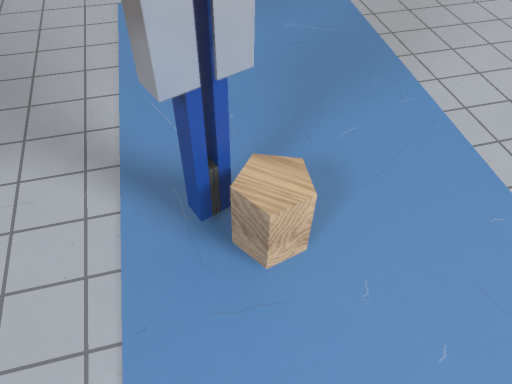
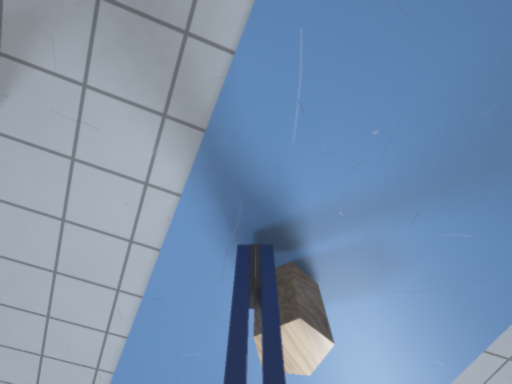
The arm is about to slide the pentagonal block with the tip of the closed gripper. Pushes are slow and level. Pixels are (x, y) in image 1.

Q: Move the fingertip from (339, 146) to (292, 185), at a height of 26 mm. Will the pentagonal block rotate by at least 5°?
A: No.
